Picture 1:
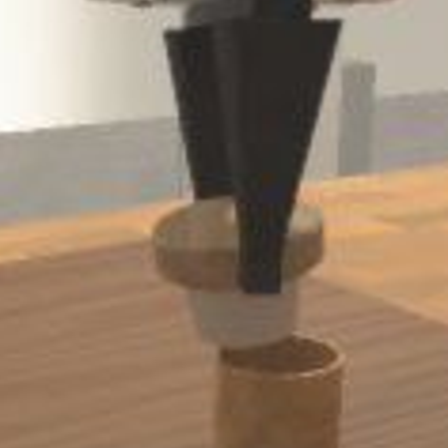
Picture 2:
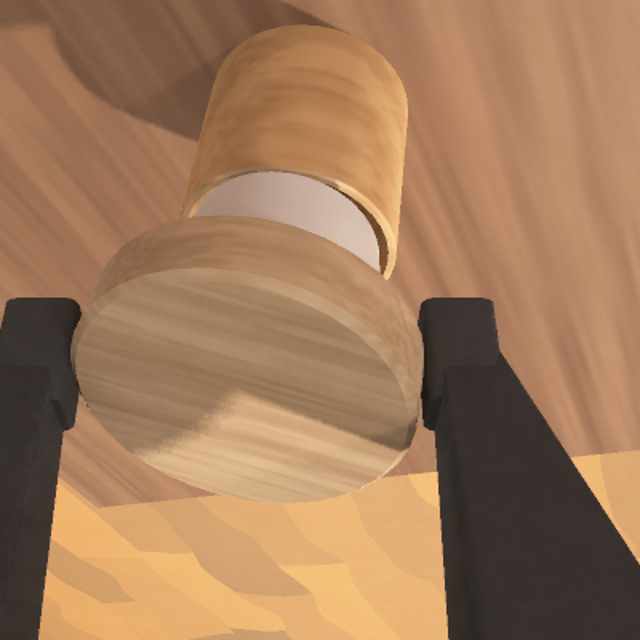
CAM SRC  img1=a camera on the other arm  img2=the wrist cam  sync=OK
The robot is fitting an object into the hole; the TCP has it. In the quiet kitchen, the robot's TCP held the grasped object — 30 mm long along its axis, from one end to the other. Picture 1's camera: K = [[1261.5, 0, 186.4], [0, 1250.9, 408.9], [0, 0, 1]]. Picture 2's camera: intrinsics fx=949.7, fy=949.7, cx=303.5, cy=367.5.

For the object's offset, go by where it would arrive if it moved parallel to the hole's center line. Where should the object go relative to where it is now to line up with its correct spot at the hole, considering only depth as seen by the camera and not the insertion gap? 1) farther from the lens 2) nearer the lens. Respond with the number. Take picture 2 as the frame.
1

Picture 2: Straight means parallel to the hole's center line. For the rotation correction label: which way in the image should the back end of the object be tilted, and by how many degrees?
Right, 4°

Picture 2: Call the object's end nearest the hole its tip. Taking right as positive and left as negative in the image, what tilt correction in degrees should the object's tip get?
-4°

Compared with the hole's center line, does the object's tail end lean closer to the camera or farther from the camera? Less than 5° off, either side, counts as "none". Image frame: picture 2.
Closer

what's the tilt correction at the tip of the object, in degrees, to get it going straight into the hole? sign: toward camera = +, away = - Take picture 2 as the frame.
+6°
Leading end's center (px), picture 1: (245, 326)
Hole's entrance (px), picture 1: (278, 353)
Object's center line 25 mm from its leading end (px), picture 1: (238, 238)
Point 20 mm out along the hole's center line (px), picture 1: (281, 282)
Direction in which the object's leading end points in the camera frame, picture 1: [0.10, 0.89, 0.45]
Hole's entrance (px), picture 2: (285, 249)
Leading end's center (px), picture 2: (285, 249)
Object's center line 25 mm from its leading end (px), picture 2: (248, 377)
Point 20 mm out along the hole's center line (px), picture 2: (268, 351)
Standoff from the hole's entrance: 0.79 cm
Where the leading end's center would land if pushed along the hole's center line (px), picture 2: (291, 210)
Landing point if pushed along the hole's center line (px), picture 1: (245, 354)

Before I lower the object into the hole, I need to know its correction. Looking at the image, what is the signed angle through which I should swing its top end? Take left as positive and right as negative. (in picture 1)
-6°

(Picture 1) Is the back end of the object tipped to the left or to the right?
left
